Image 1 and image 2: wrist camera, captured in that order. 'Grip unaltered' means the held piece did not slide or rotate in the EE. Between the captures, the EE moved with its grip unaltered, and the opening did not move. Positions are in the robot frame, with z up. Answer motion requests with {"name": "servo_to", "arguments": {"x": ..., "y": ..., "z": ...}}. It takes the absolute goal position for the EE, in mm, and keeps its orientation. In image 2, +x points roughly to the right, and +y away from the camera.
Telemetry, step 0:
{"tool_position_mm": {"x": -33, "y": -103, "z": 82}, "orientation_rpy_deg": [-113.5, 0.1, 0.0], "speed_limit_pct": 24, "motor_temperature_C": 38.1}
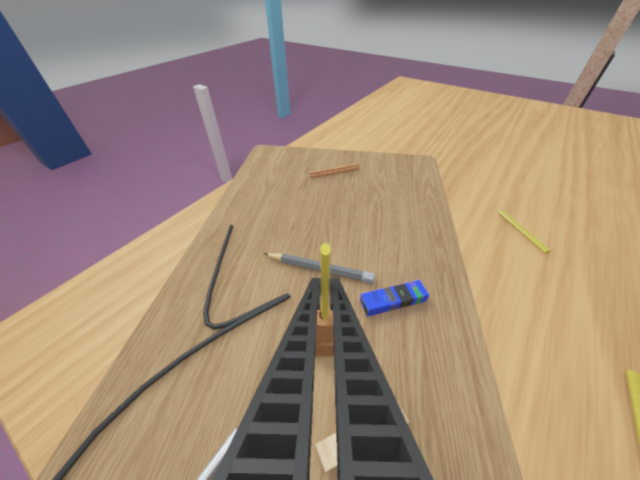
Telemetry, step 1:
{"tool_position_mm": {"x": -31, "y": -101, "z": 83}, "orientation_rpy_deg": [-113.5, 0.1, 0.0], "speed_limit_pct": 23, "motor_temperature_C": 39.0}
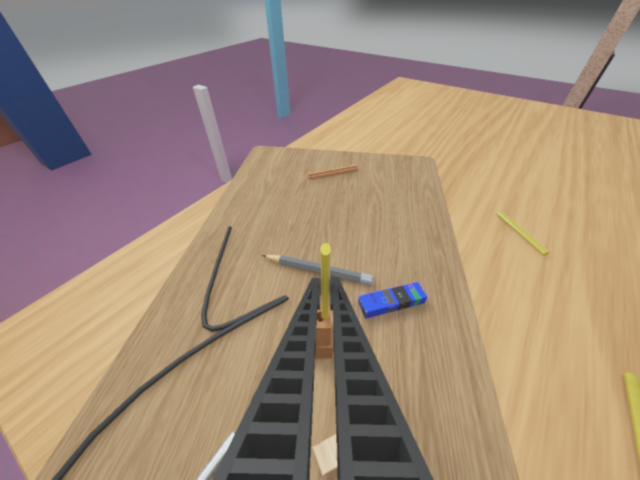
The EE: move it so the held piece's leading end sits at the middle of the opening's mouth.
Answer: {"name": "servo_to", "arguments": {"x": -34, "y": -101, "z": 80}}
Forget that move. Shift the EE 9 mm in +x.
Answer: {"name": "servo_to", "arguments": {"x": -22, "y": -101, "z": 83}}
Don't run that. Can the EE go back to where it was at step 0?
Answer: {"name": "servo_to", "arguments": {"x": -33, "y": -103, "z": 82}}
